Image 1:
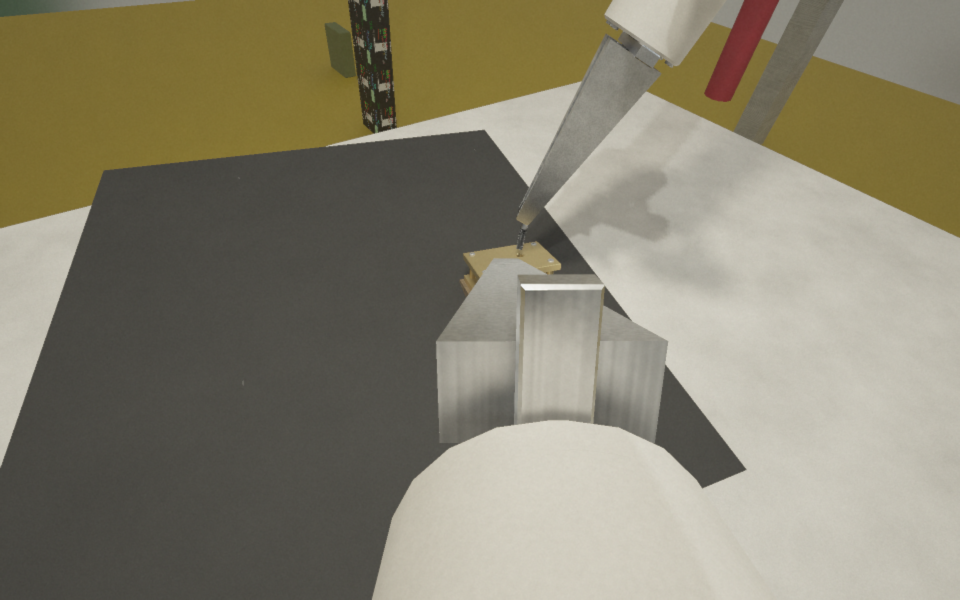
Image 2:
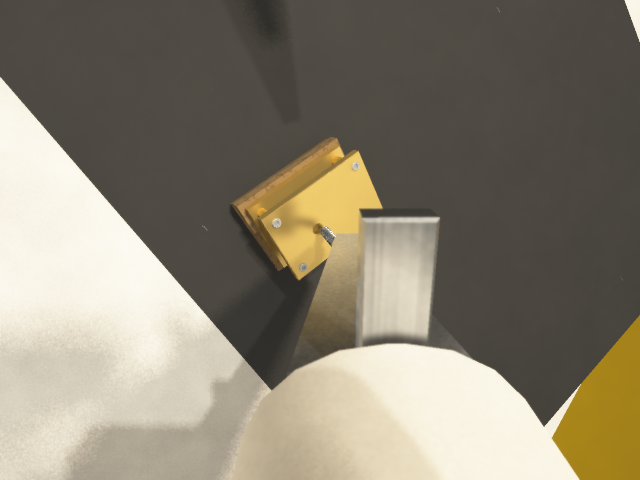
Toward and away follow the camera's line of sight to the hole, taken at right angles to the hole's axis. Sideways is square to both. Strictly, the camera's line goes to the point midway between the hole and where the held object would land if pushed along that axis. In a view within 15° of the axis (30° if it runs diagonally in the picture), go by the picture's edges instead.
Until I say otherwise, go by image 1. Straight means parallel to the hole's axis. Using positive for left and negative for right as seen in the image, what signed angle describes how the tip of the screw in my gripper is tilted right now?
10°
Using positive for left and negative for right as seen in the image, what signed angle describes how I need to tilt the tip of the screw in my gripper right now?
-10°
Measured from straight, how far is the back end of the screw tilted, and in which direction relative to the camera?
5°, away from the camera
